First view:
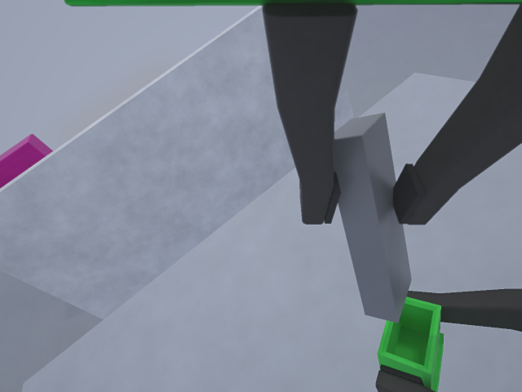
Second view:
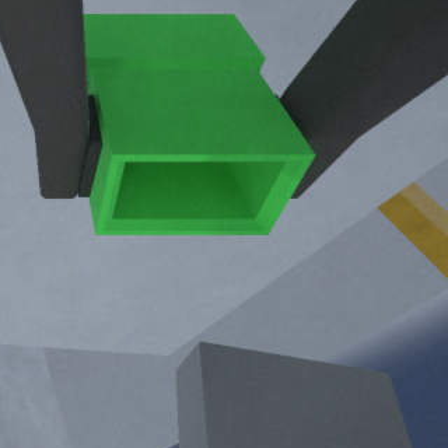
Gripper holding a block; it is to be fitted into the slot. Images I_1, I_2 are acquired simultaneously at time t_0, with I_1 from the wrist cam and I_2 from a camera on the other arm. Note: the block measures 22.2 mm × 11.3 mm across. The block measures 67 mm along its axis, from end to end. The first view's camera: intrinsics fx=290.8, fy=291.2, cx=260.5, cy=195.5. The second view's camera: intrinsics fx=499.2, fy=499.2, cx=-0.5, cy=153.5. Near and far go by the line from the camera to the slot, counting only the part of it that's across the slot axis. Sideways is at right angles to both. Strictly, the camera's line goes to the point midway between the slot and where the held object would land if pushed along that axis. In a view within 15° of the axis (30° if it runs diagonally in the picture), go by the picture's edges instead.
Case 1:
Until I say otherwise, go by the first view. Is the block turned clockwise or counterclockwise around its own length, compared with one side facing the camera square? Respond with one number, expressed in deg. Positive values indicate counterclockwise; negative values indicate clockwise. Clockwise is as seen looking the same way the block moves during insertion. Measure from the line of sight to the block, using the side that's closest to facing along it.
-22
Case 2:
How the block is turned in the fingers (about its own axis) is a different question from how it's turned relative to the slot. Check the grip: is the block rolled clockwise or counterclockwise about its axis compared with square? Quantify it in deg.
clockwise, 35°
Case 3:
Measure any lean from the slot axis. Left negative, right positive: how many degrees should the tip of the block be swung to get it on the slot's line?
-4°
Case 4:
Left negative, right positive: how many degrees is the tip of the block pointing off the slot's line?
4°
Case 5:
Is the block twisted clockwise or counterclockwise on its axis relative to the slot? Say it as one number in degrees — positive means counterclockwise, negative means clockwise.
0
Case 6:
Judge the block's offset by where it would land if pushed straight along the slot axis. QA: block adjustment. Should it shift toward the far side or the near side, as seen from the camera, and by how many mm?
Far side, 2.7 mm
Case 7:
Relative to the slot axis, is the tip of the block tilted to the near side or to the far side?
near side
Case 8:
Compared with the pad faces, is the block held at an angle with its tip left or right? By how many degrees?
right, 18°
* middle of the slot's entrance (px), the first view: (410, 328)
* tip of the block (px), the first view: (389, 297)
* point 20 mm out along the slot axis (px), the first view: (408, 300)
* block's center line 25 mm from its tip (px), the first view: (378, 242)
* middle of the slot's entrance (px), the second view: (196, 198)
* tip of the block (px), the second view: (272, 370)
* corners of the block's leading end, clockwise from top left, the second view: (199, 340), (388, 372), (340, 397), (175, 368)
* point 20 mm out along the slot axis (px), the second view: (240, 311)
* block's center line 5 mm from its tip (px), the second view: (279, 411)
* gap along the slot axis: 25.3 mm
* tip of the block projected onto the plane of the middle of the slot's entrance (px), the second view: (213, 220)
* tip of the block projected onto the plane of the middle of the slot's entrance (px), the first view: (393, 333)
